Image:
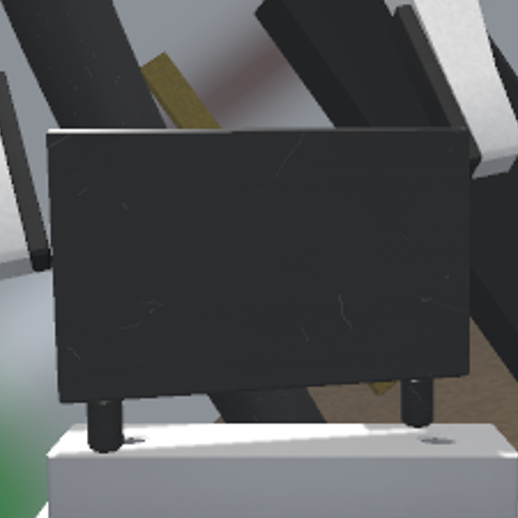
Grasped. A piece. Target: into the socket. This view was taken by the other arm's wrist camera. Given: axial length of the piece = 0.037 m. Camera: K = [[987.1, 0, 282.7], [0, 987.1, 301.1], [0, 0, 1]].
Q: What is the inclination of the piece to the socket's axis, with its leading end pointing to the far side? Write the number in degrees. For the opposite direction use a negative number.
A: 0
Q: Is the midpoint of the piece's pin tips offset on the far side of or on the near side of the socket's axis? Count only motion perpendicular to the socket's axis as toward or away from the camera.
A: Near side
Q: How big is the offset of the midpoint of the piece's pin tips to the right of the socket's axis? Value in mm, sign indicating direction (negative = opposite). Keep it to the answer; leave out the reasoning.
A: -1.9
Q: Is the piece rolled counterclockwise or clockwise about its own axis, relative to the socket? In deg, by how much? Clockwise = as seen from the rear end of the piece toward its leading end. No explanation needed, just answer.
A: Counterclockwise, 14°
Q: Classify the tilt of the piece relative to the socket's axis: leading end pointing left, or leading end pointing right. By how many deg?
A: Right, 1°
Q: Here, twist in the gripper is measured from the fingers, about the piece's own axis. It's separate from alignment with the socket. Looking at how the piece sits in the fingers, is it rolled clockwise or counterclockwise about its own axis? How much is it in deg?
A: Clockwise, 2°
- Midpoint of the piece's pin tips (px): [267, 437]
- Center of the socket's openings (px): [283, 438]
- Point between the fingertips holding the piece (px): [268, 214]
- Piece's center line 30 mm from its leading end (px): [262, 187]
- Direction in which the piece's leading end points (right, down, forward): [0.02, 0.99, 0.11]
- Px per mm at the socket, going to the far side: 2.0
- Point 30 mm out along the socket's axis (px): [283, 196]
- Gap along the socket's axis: 1.0 mm
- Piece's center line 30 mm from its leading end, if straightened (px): [267, 187]
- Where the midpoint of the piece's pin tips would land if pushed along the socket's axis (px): [267, 445]
